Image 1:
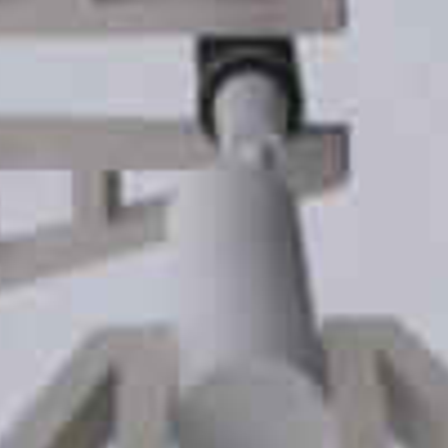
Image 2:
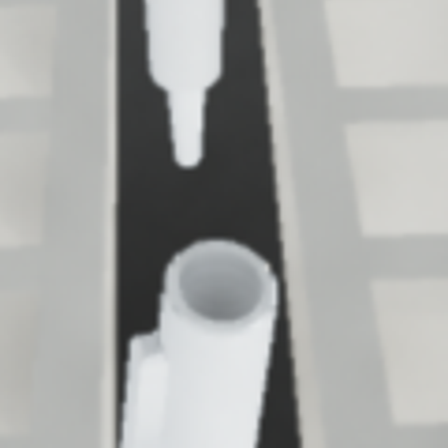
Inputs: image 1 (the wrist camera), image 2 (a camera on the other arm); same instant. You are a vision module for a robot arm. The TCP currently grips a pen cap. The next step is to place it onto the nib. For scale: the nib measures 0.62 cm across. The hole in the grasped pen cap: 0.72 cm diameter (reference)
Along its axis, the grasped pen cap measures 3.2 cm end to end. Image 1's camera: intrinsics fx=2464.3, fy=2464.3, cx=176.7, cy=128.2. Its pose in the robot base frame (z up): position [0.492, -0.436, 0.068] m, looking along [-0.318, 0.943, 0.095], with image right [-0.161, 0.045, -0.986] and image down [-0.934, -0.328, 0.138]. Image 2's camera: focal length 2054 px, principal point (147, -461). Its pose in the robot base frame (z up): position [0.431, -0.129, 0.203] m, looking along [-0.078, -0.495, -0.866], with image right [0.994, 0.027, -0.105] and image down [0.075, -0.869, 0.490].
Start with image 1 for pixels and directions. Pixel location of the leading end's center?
(233, 221)
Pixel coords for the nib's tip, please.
(259, 197)
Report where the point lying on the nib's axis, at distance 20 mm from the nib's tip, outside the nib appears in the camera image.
(267, 284)
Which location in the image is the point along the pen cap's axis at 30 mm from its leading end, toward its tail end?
(251, 416)
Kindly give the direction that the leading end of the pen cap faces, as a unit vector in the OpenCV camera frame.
[-0.02, -0.36, 0.93]
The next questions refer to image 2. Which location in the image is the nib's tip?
(187, 156)
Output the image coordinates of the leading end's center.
(220, 285)
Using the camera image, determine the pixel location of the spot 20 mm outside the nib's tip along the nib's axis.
(191, 314)
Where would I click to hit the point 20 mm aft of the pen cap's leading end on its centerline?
(202, 428)
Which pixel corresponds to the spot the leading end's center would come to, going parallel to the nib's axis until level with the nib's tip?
(219, 176)
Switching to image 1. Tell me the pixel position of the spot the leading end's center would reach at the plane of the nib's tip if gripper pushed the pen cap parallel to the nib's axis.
(229, 167)
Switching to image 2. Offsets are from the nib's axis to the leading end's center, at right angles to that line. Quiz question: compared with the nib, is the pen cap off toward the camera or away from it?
Toward it
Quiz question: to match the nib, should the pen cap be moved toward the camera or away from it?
Away from it
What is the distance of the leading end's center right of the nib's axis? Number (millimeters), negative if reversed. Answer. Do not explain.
2.6
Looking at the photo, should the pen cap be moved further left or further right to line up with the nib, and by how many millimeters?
Further left, 2.6 mm
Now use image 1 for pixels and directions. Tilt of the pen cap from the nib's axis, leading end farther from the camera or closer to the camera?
closer
